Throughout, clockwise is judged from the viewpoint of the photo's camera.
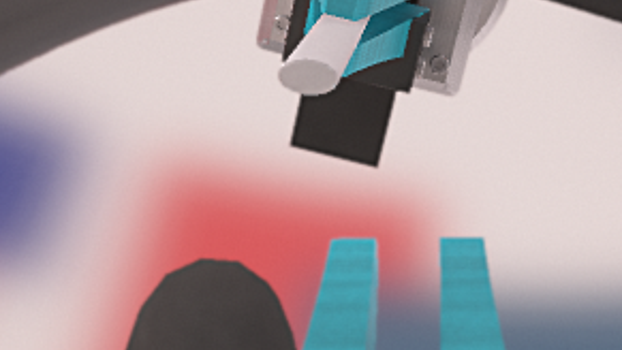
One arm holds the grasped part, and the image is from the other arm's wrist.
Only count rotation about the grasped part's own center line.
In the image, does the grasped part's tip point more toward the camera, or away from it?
Toward

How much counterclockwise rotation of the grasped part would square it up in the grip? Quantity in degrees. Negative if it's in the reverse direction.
-10
